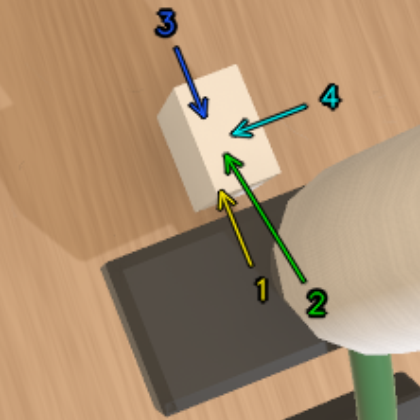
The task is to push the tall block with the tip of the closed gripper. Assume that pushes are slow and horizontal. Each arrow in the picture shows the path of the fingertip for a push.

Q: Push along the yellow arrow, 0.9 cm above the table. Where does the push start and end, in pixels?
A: From (251, 265) to (221, 192)

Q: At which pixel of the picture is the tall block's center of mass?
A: (214, 142)

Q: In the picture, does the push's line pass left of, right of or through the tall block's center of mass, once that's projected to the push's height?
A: Through it

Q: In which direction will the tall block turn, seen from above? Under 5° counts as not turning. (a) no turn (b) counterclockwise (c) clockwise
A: a
